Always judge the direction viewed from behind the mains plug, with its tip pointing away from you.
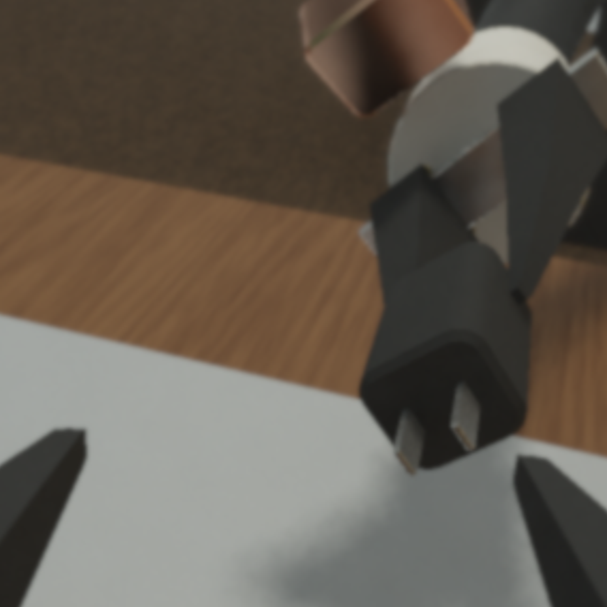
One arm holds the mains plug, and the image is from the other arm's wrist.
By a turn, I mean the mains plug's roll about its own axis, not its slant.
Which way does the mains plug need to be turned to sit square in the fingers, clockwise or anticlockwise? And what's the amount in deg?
6° clockwise
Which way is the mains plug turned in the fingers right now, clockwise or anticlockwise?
Anticlockwise
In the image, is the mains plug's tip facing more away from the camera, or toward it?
Toward
